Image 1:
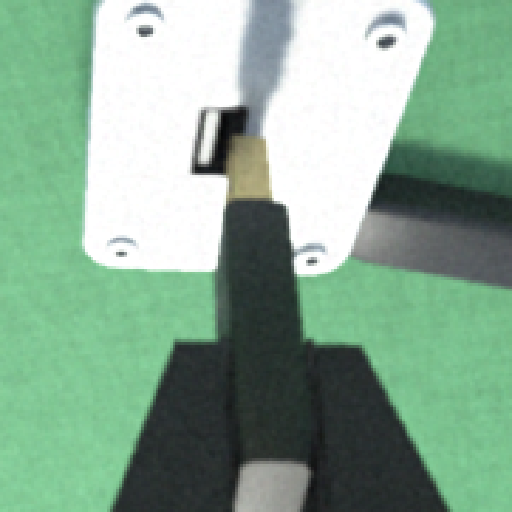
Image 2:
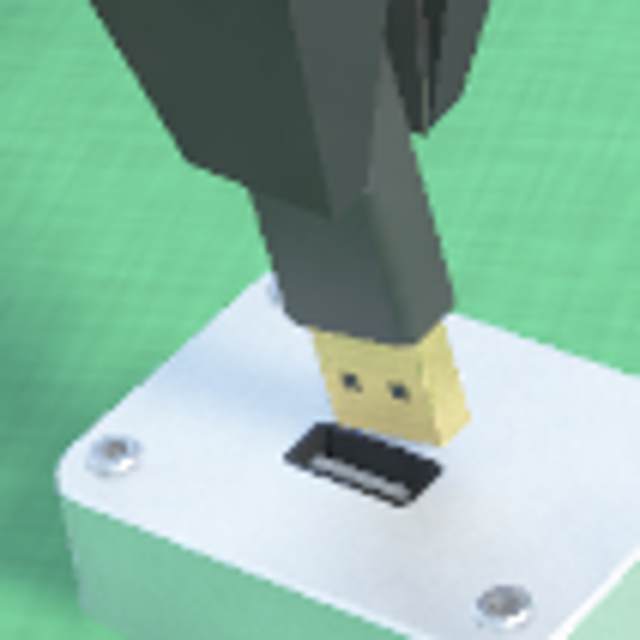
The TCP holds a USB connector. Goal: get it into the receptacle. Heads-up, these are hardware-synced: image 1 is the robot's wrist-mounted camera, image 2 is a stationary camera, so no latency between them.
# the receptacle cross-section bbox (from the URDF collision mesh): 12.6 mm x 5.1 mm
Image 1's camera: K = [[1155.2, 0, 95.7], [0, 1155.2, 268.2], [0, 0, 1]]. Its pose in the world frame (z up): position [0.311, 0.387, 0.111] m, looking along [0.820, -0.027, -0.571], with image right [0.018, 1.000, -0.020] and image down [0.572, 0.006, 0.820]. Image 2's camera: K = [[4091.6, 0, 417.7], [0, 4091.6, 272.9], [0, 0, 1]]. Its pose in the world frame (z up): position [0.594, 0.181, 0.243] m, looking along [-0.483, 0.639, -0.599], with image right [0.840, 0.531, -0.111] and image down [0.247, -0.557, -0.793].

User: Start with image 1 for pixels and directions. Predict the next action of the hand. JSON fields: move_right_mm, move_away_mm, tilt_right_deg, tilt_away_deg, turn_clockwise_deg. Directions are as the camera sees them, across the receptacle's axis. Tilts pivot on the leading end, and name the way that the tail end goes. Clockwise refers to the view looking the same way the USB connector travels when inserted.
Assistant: {"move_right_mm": -3.4, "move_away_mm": -2.7, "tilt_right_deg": 0, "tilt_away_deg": 8, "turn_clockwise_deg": 2}
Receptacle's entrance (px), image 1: x=215, y=143
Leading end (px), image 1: x=244, y=171
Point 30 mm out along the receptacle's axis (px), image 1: x=226, y=349
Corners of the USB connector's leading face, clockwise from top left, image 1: x=231, y=134, x=268, y=135, x=257, y=206, x=222, y=205
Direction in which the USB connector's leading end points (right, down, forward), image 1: [0.04, -0.74, 0.68]
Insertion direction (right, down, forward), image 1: [0.02, -0.82, 0.57]
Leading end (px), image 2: x=404, y=423
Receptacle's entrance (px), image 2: x=363, y=463
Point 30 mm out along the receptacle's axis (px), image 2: x=320, y=188
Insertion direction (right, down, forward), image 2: [0.11, 0.79, 0.60]
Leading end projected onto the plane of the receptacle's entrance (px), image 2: x=407, y=445
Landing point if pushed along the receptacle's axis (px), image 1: x=243, y=155
